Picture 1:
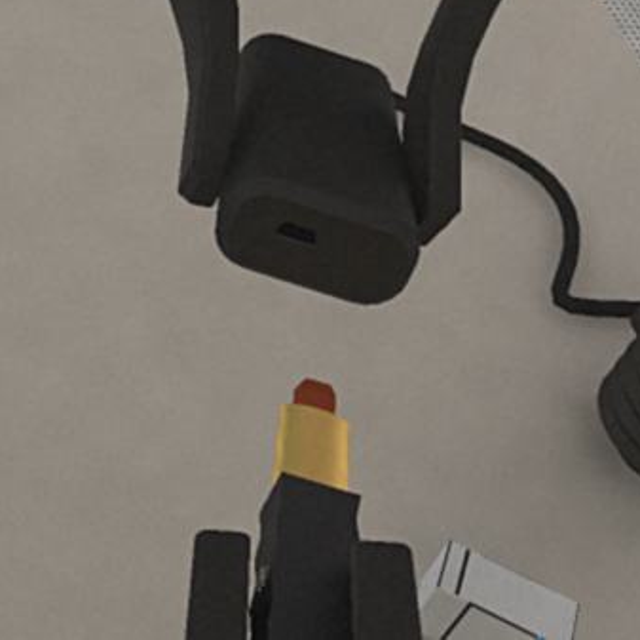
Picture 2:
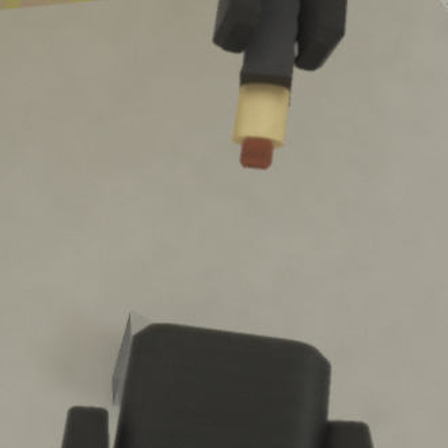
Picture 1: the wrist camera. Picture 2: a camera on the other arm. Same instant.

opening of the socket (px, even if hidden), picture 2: (254, 343)
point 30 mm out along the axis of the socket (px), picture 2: (276, 148)
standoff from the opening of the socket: 28 mm
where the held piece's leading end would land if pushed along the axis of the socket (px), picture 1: (313, 253)
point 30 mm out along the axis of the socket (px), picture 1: (298, 375)
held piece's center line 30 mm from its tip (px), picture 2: (272, 30)
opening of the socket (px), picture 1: (297, 233)
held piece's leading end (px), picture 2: (254, 166)
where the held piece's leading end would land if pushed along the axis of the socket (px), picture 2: (233, 344)
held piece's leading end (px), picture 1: (317, 384)
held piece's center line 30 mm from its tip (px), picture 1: (301, 632)
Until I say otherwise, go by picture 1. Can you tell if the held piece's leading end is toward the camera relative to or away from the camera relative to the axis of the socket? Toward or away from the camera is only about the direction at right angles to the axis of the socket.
away
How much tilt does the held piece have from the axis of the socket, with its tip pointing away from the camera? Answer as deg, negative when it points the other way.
-11
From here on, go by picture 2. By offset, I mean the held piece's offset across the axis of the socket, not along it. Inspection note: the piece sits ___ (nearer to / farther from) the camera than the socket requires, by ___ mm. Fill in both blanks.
Farther from, 2 mm
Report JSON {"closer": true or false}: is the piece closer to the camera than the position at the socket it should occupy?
{"closer": false}
